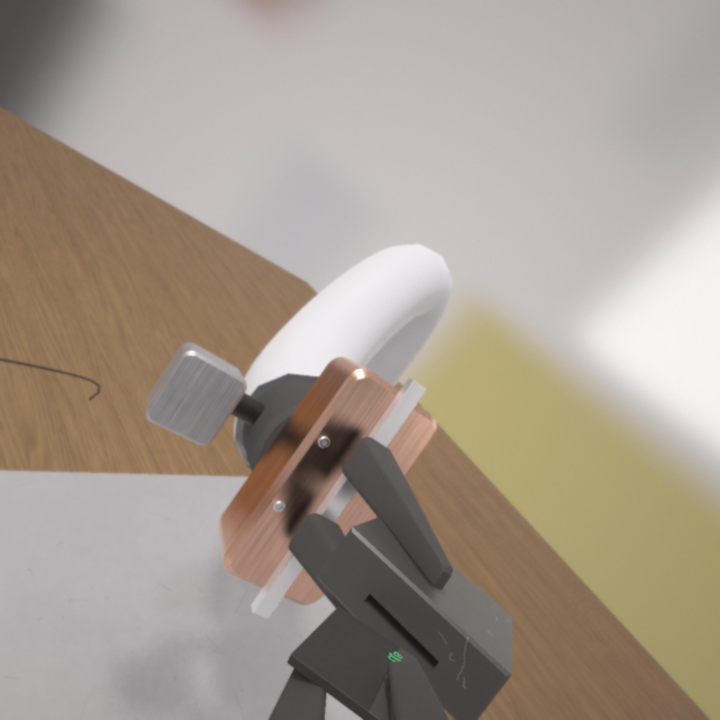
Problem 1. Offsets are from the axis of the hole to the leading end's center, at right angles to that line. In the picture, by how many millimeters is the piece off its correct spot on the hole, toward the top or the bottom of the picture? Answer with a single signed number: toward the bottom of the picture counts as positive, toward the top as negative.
-1.1 mm

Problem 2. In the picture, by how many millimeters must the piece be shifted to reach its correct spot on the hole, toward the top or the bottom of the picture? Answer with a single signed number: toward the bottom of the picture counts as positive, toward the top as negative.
+1.1 mm

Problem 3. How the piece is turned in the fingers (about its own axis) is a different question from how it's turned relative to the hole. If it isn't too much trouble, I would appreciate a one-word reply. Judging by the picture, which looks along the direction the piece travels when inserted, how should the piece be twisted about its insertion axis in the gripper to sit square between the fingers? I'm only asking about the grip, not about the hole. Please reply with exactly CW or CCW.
CCW

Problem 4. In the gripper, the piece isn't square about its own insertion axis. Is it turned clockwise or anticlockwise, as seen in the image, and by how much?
clockwise, 27°

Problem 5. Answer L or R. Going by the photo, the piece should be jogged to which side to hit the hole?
R

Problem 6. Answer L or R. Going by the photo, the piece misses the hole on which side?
L

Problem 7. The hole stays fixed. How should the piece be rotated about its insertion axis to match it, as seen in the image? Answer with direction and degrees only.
clockwise 11 degrees

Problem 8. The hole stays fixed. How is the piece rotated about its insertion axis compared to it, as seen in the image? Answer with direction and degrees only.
counterclockwise 11 degrees

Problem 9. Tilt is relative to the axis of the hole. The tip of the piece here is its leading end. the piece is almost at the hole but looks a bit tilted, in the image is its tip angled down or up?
its tip is angled up.

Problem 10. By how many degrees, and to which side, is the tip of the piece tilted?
2° to the left

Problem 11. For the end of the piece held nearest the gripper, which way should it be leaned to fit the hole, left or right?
left
